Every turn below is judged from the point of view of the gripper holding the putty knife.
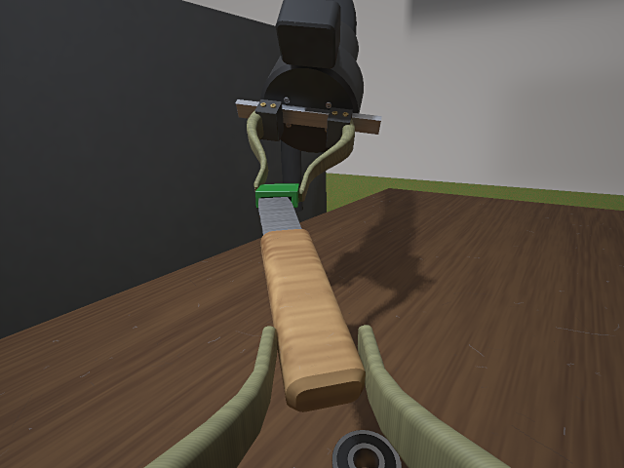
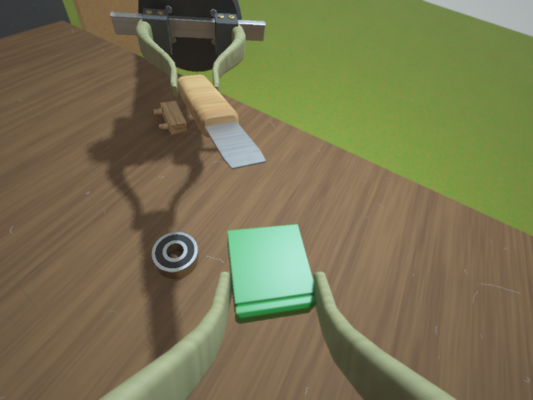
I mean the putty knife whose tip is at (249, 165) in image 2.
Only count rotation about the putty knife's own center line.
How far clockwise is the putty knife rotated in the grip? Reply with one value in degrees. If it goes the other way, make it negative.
3
